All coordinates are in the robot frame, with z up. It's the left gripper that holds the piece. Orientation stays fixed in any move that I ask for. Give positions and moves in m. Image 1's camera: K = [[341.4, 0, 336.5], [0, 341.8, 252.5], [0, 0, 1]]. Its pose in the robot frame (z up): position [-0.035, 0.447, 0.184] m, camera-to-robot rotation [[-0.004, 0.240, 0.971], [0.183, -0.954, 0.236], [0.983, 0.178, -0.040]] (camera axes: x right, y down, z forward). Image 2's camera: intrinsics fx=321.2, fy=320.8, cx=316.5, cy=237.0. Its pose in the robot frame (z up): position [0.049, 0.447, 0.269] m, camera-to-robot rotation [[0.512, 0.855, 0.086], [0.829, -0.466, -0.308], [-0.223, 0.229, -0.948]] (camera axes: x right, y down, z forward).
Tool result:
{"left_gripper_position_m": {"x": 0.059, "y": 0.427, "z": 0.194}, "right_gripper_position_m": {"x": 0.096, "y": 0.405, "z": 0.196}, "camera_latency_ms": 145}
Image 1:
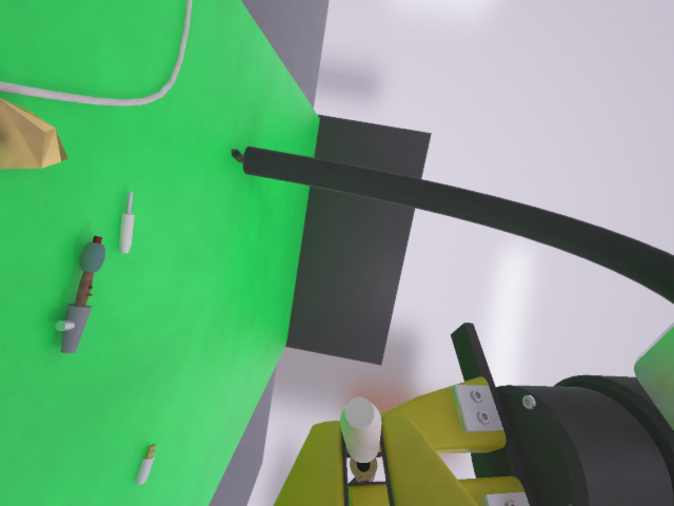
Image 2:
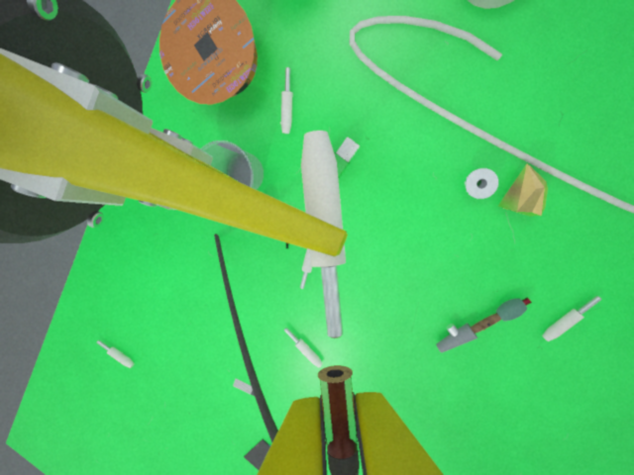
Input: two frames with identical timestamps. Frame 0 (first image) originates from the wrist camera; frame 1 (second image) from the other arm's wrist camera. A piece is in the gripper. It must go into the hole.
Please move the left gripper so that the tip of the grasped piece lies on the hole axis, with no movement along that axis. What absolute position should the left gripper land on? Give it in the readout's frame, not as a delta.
{"x": 0.059, "y": 0.426, "z": 0.194}

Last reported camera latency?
145 ms
